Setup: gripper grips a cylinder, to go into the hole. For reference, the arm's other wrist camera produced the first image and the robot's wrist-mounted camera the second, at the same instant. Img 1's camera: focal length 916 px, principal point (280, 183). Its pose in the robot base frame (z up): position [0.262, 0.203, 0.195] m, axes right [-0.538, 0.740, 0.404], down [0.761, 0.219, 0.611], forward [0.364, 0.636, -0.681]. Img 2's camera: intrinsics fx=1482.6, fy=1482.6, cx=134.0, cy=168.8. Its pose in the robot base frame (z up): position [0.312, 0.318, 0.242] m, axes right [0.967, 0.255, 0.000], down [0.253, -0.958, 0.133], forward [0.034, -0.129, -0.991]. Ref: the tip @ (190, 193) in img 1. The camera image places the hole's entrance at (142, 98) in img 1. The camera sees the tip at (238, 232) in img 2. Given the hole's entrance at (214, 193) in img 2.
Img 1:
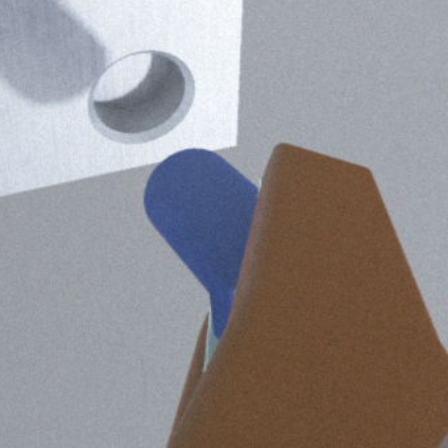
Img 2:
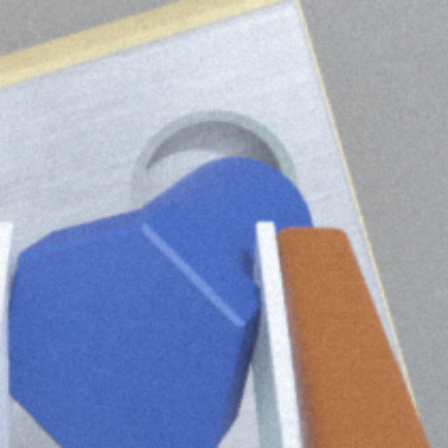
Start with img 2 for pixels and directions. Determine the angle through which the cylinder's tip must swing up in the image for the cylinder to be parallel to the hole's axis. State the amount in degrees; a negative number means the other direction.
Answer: -4

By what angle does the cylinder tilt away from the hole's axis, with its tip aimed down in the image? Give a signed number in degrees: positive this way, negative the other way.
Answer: -4

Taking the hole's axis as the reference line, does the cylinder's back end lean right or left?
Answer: Left

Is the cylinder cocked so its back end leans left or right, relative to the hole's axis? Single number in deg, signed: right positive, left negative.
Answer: -18
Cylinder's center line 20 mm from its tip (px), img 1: (234, 238)

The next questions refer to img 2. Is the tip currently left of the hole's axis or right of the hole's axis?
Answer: Right
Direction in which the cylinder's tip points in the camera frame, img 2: [0.30, -0.19, 0.93]
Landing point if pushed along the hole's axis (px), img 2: (222, 193)
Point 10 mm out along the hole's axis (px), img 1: (158, 127)
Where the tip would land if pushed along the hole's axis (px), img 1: (141, 103)
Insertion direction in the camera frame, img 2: [0.00, -0.13, 0.99]
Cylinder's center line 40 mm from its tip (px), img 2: (127, 340)
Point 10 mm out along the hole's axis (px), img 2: (218, 205)
